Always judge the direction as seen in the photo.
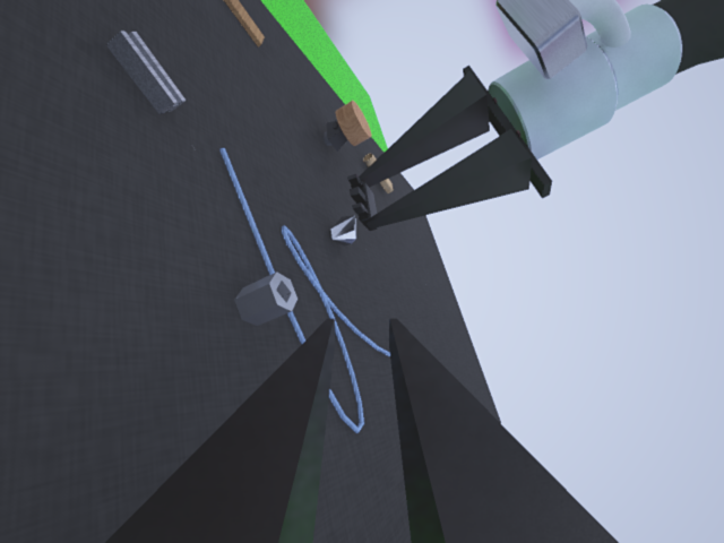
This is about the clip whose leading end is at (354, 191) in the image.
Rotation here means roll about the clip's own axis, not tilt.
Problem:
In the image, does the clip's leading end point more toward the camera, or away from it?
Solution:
toward
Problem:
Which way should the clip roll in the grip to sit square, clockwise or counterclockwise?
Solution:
counterclockwise
